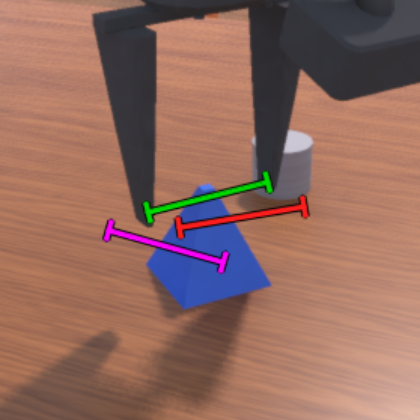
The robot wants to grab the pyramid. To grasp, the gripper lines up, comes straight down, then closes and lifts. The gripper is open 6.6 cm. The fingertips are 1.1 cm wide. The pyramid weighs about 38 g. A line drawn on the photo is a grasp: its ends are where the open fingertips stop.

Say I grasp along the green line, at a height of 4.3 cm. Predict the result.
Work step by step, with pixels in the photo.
Open fingertips: (148, 212) and (267, 182)
Way in: clear.
The fingers overlap it by 0.5 cm from their tips.
Width at the pads: 1.0 cm
Once gripped, the pads press on it about 25° from head-on.
Weight: about 38 g
Center of mass: (207, 250), 0.0 cm horizontally from the middle of where it's gripped
The pads can hold that.
Answer: It's held firmly, and lifts cleanly.
